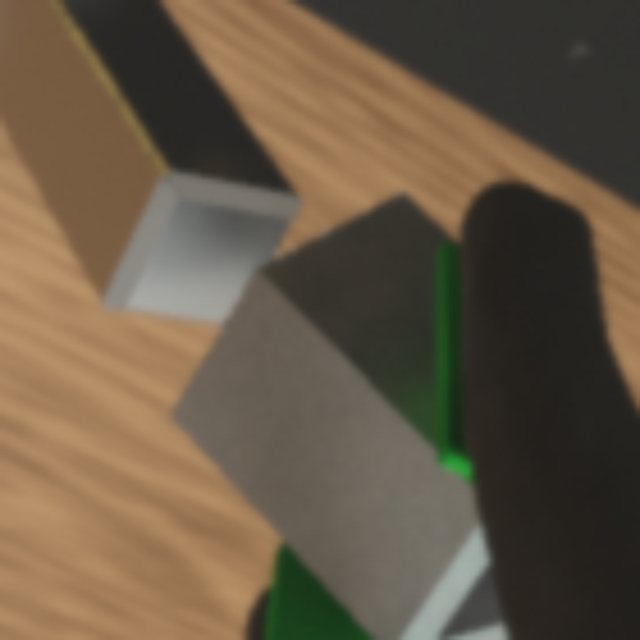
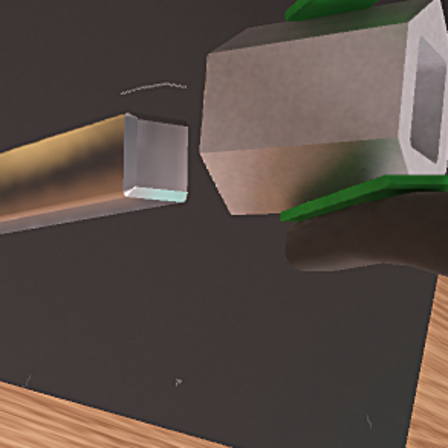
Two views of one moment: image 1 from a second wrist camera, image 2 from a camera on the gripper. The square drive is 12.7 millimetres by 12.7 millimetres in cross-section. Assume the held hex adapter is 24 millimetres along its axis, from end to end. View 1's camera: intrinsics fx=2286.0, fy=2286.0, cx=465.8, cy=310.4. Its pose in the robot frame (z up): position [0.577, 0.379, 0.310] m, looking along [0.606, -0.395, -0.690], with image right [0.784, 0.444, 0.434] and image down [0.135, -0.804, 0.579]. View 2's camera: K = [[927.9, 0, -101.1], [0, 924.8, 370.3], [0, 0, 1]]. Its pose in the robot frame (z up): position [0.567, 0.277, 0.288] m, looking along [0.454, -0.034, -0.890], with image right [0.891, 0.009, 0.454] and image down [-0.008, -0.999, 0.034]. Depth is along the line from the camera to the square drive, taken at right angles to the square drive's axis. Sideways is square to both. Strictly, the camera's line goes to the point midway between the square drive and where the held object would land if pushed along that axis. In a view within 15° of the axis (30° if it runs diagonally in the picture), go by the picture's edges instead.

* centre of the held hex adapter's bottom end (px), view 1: [313, 332]
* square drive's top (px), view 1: [209, 263]
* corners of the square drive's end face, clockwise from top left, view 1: [177, 194], [296, 217], [240, 328], [121, 310]
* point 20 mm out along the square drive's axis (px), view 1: [312, 425]
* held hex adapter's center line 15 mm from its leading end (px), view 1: [449, 470]
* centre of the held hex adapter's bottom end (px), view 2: [237, 122]
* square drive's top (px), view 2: [162, 156]
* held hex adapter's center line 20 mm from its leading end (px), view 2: [393, 106]
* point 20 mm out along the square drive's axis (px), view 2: [269, 130]
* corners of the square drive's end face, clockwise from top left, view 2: [136, 117], [189, 125], [188, 194], [134, 188]
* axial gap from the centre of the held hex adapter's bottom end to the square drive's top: 12.4 mm
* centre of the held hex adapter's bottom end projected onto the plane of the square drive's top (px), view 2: [174, 138]
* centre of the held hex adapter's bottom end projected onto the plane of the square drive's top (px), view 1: [250, 236]

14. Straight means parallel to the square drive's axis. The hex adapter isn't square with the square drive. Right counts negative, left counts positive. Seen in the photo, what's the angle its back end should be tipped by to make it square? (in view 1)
10°

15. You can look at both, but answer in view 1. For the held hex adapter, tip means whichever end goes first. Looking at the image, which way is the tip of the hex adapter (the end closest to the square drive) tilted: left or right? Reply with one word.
left

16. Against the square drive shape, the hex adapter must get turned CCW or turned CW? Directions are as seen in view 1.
CCW

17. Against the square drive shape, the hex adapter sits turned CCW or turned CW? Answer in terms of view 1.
CW

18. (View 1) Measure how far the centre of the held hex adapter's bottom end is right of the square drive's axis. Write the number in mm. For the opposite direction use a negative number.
3.7

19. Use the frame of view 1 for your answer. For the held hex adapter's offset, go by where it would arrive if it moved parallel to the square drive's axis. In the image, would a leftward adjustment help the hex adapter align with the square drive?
Yes

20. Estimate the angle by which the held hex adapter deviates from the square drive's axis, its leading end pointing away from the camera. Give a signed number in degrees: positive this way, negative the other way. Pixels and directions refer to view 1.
-18

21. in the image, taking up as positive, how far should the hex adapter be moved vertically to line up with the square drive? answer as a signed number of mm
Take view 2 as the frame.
-2.1 mm

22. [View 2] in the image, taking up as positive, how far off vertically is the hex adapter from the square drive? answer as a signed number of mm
+2.1 mm

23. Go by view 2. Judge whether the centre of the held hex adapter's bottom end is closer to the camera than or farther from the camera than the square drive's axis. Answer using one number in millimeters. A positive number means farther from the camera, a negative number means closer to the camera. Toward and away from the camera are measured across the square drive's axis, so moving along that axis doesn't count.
3.0

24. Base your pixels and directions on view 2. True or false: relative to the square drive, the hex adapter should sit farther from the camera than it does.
False
